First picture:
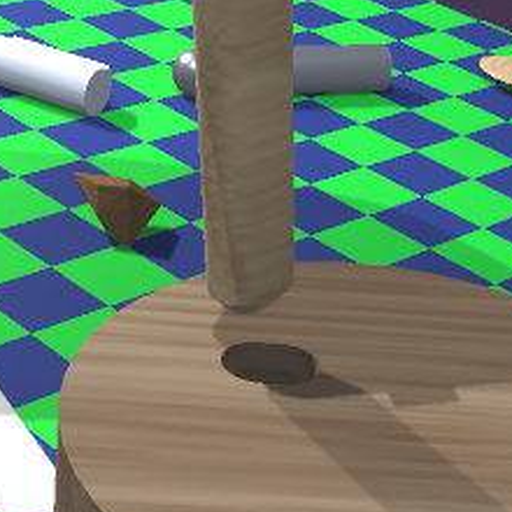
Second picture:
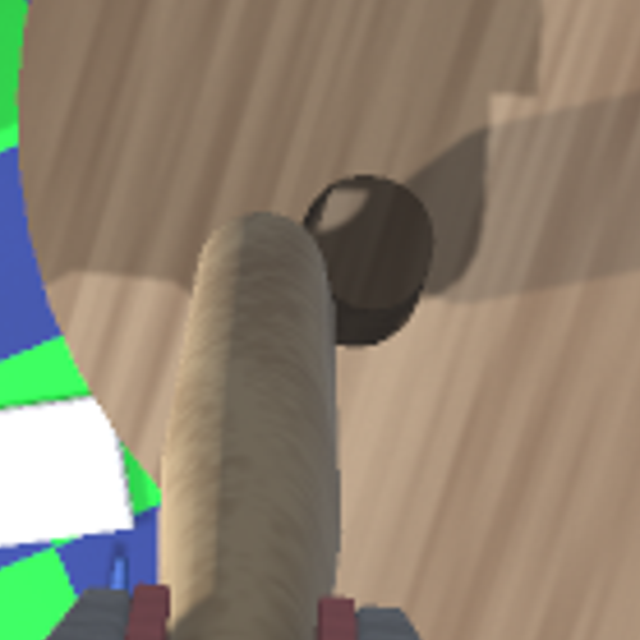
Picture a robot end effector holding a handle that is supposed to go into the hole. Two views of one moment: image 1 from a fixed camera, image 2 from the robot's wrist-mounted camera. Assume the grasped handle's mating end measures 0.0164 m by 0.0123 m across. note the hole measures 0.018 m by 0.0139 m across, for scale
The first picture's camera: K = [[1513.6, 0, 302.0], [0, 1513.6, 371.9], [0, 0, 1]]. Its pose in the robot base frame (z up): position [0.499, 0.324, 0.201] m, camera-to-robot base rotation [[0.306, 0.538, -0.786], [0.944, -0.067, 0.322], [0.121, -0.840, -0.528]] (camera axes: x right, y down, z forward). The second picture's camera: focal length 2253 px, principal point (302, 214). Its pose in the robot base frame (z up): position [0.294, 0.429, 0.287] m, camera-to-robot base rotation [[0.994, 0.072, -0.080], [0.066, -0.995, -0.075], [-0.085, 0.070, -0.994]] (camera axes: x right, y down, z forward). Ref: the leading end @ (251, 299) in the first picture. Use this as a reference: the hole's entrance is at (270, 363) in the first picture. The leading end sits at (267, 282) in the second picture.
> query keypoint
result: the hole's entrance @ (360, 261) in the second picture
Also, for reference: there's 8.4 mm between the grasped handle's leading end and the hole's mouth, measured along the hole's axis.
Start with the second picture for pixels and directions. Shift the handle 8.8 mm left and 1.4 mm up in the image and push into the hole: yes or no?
No. That move goes the wrong way. Tilt the handle's tail end 5° left and 9° up in the image, pivoting on its leading end. Turn it 30° clockwise, as seen from its tail end. Move the handle 8.8 mm right and 1.4 mm up in the image. Then guide it straight in.
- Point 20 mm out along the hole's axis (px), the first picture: (283, 265)
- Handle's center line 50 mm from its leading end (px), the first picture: (243, 50)
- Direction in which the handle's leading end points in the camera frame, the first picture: [0.00, 0.77, 0.64]
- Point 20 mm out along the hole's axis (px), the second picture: (347, 280)
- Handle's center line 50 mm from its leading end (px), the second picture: (255, 451)
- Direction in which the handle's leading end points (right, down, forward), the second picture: [0.00, -0.23, 0.97]
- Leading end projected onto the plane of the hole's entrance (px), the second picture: (275, 274)
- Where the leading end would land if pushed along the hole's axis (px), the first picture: (246, 338)
